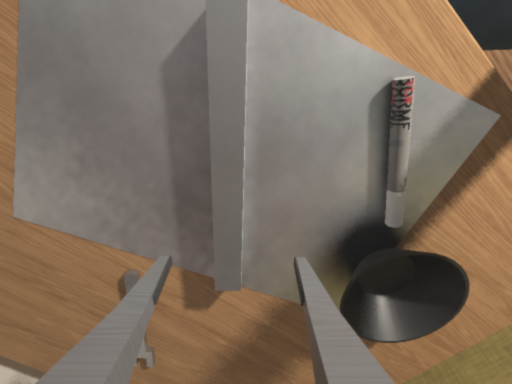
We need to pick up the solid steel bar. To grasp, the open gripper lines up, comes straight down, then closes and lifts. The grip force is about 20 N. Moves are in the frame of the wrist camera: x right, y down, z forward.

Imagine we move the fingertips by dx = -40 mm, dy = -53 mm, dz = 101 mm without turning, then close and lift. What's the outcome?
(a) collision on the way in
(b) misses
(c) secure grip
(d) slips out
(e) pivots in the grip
a

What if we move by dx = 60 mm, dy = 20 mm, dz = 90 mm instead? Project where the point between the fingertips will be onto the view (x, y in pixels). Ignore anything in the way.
(311, 256)

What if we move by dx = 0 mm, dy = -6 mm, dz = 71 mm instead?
(240, 230)
